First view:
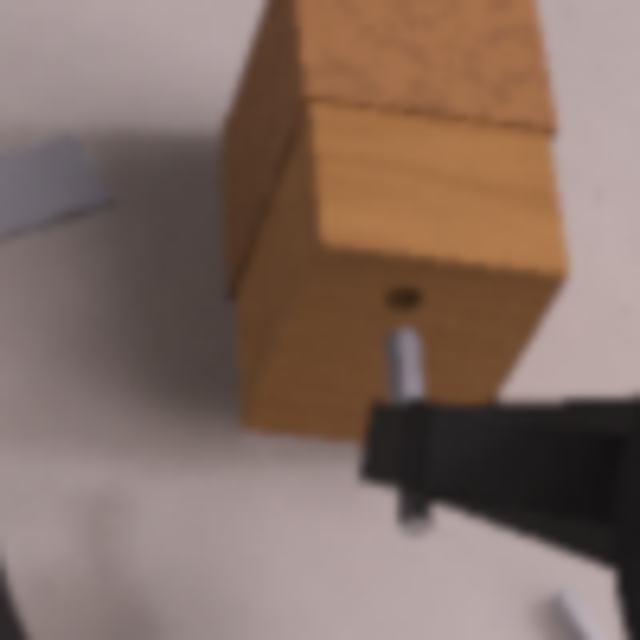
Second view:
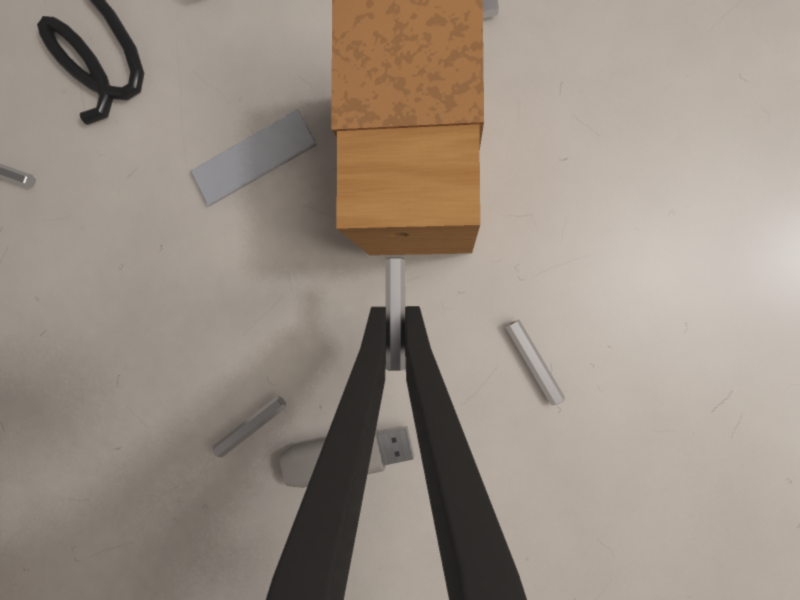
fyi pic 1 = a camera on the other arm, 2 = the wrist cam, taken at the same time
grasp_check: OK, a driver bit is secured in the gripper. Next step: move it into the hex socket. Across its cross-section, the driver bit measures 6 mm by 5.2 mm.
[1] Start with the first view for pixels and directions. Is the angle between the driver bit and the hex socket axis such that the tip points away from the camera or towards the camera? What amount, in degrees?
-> 0°
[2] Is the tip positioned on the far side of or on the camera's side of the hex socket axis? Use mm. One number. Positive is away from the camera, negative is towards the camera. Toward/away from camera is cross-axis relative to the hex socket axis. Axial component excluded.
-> -1
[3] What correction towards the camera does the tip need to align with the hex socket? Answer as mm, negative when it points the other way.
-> -1
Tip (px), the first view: [401, 337]
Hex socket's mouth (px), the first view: [402, 300]
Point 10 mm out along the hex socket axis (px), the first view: [407, 353]
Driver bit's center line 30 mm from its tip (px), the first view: [414, 505]
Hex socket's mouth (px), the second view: [398, 234]
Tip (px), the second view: [395, 258]
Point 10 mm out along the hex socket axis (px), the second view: [398, 267]
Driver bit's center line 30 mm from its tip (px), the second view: [395, 356]
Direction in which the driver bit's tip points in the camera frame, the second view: [0.00, -1.00, 0.05]
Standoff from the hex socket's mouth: 7 mm
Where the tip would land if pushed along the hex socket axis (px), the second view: [395, 234]
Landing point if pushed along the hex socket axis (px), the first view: [397, 299]
